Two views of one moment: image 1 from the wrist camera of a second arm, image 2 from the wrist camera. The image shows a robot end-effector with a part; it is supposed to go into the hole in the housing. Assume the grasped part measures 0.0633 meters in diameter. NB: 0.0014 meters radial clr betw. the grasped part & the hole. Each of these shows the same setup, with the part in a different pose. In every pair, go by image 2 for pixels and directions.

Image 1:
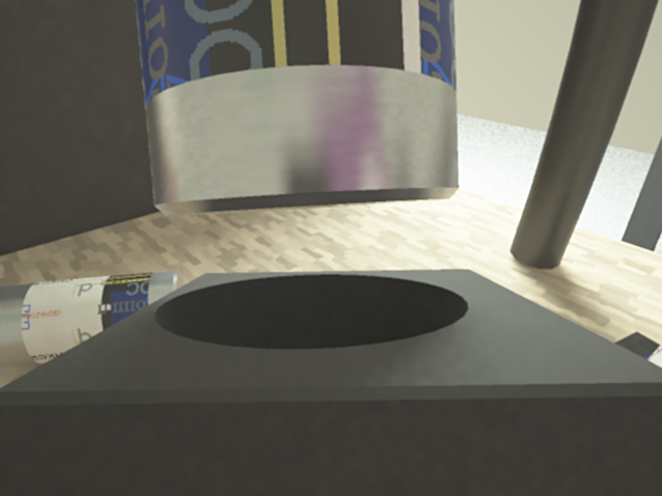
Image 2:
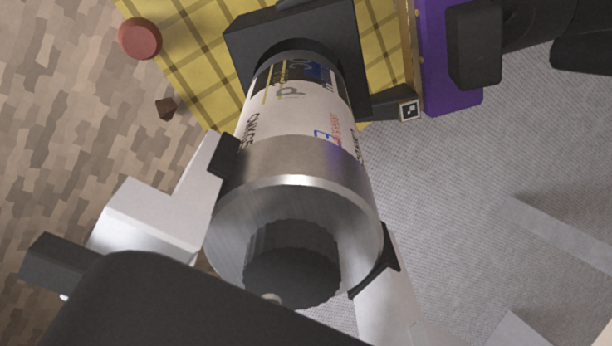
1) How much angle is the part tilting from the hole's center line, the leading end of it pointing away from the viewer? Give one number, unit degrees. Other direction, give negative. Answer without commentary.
-2
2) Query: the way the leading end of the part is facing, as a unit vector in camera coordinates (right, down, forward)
[0.01, -0.56, 0.83]

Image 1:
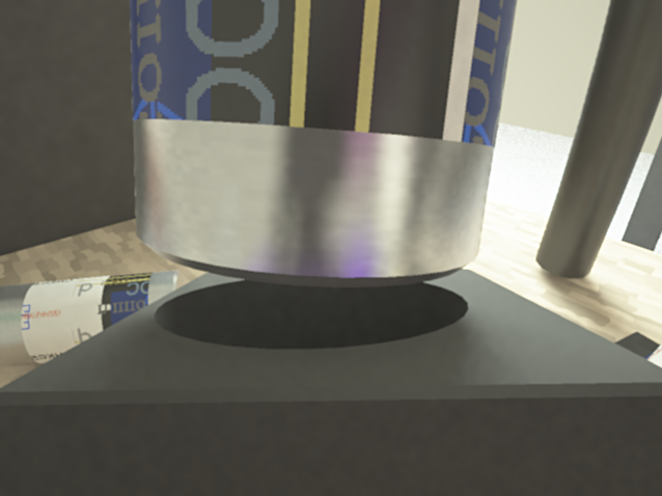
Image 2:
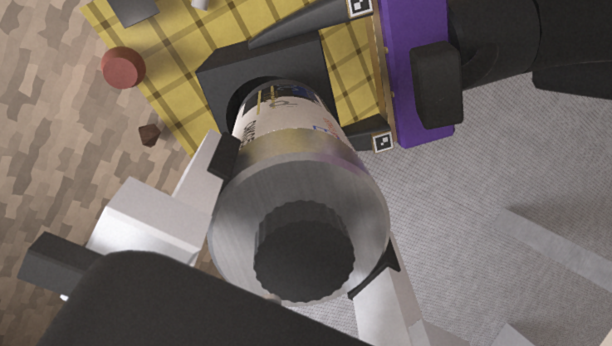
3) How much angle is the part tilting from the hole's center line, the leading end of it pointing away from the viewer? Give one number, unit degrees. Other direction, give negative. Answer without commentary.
+7
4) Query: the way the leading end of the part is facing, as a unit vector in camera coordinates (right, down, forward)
[-0.09, -0.39, 0.92]

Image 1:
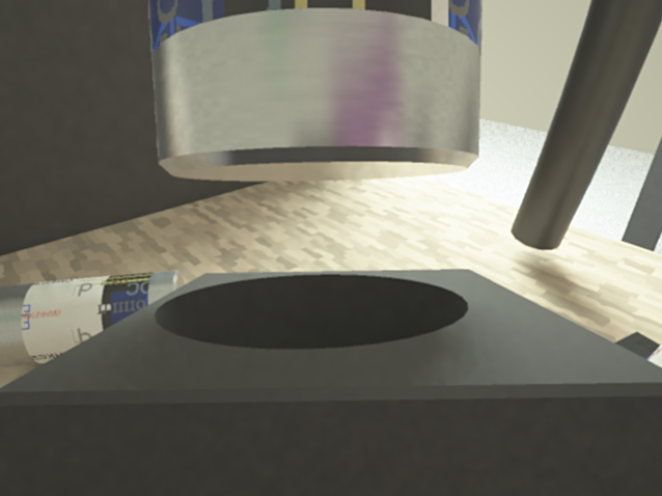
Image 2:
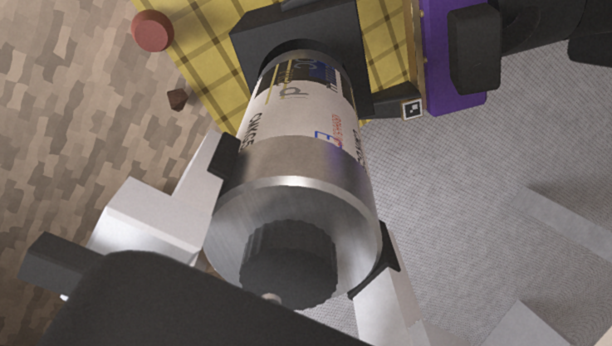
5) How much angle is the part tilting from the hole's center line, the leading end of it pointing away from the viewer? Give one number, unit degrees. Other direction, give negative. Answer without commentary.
0
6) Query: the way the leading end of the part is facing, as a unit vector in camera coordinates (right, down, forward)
[0.04, -0.56, 0.83]
